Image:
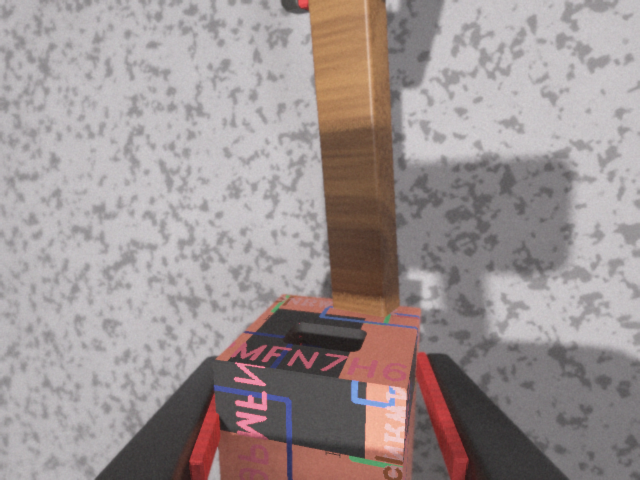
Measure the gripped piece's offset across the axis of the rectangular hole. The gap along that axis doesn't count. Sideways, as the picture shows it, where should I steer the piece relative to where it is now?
Further left
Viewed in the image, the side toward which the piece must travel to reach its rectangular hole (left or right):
Left
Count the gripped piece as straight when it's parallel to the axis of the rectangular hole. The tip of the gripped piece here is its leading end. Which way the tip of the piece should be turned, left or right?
It should be turned to the left.
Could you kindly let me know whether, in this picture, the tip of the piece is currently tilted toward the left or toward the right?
The tip is tilted toward the right.
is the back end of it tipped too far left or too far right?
left
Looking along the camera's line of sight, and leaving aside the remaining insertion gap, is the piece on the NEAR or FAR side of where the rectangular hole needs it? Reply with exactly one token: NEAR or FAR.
FAR
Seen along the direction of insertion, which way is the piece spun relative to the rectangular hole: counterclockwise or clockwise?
It's spun clockwise.
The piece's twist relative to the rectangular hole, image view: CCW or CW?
CW
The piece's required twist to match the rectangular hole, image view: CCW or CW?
CCW
